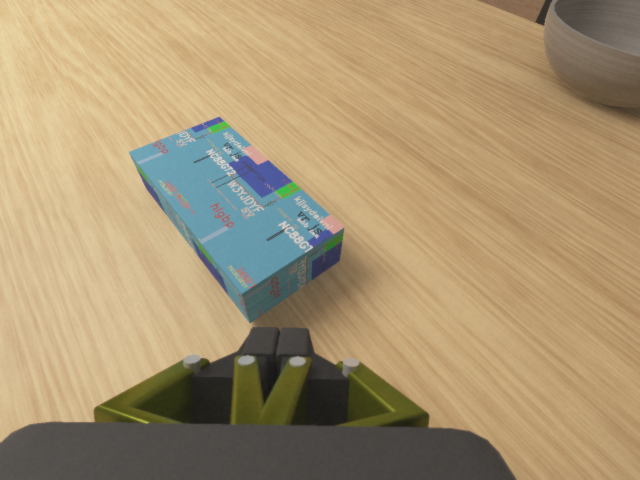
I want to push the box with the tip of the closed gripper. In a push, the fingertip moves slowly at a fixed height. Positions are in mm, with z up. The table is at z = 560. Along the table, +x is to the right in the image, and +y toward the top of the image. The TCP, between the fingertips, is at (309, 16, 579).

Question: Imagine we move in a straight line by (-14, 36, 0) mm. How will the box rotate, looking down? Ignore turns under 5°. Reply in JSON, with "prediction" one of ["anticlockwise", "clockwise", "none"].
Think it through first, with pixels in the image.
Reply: The push goes from (279, 357) to (252, 270).
In the image, it goes mostly up.
The center of mass is at (232, 205). Projected to the push's height, it's at (230, 197).
The push's line passes through the center of mass.
Pushing up, through the center of mass, slides it with almost no turn.
Answer: {"prediction": "none"}
